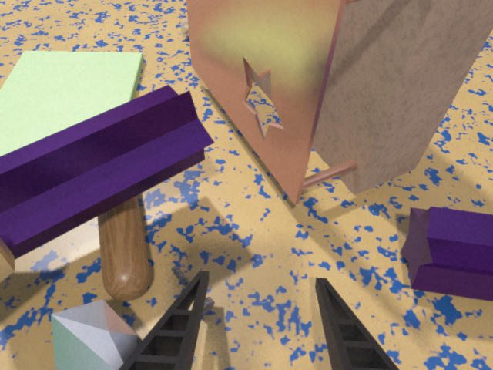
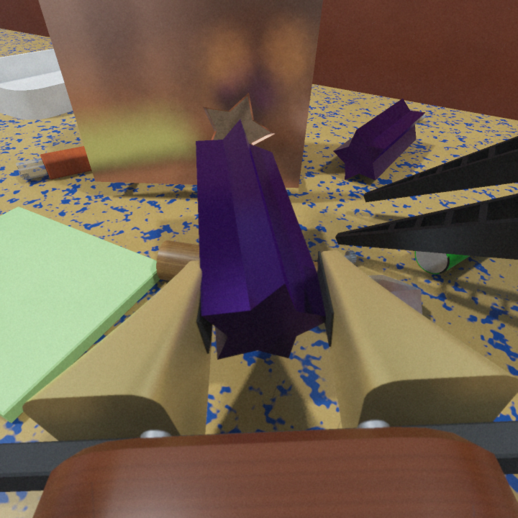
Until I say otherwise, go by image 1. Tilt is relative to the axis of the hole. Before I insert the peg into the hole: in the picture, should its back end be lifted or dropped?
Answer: Lifted

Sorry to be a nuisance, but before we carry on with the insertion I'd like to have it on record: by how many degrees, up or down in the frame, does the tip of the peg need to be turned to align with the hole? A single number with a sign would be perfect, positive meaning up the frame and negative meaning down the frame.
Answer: -8°

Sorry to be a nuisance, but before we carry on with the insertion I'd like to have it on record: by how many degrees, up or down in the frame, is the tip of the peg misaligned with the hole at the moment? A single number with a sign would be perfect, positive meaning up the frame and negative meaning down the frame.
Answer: +8°

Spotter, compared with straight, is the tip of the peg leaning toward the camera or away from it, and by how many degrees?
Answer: Away from the camera, 4°

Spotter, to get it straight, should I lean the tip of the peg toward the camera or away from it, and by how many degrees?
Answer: Toward the camera, 4°

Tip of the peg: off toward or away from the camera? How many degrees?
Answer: Away, 4°

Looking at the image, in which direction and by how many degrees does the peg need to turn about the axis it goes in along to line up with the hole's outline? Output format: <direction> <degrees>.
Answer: clockwise 7
